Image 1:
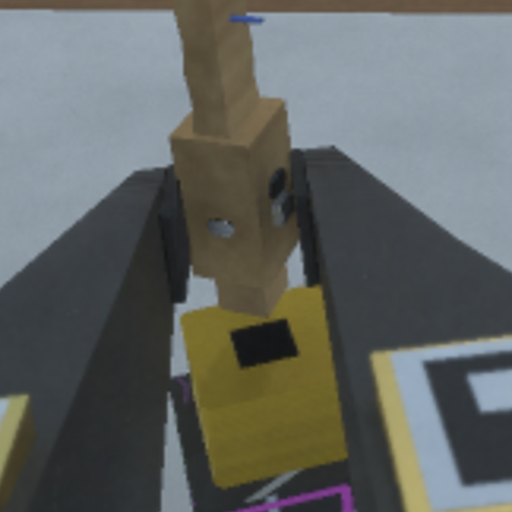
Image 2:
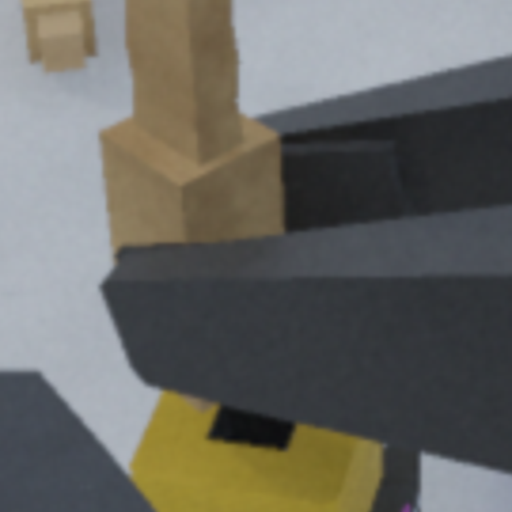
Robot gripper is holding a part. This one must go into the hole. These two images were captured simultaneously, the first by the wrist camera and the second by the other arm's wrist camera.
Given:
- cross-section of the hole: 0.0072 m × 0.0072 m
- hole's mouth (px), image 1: x=263, y=342
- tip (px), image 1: x=254, y=298
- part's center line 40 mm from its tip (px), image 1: x=211, y=7
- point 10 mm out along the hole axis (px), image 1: x=253, y=276
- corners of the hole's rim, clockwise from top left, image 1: x=229, y=331, x=285, y=318, x=299, y=355, x=240, y=368
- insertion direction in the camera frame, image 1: [0.12, 0.89, 0.43]
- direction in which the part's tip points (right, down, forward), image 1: [0.12, 0.89, 0.43]
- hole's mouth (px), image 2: x=256, y=418
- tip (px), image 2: x=207, y=380
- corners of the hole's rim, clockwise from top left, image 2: x=227, y=386, x=306, y=397, x=286, y=451, x=206, y=439
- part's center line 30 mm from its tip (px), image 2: x=184, y=89
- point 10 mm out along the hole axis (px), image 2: x=251, y=330
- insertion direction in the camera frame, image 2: [0.11, 0.77, 0.63]
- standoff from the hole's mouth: 3.5 mm
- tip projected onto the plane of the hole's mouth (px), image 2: x=209, y=410
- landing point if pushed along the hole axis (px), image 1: x=258, y=320
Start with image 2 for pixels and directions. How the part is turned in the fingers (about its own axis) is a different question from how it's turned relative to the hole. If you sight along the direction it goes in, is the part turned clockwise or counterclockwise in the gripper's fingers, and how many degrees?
Clockwise, 26 degrees
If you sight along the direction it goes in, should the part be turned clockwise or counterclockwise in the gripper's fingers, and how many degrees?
Counterclockwise, 26 degrees
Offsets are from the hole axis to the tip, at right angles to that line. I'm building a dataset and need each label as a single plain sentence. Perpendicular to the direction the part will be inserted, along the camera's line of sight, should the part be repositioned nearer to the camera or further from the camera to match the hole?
It should be repositioned nearer to the camera.
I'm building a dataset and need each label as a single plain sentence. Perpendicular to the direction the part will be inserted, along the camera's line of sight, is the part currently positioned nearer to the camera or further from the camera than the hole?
It is positioned further from the camera.
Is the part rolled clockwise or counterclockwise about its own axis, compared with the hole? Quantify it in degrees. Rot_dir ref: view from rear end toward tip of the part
clockwise, 35°
